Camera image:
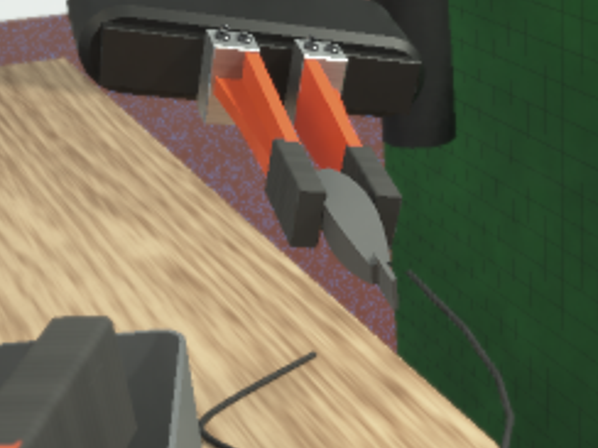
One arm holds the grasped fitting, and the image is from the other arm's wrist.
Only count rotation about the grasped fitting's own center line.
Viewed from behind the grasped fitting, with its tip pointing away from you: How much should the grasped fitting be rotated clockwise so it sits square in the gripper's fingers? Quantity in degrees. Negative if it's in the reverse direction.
-15
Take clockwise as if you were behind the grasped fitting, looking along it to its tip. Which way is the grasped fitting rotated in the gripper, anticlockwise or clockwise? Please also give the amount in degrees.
15 degrees clockwise
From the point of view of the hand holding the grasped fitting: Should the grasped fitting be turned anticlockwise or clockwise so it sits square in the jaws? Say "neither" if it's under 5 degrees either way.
Anticlockwise
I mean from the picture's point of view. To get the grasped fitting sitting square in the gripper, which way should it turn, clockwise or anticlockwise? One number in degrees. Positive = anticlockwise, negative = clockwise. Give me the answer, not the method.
-15
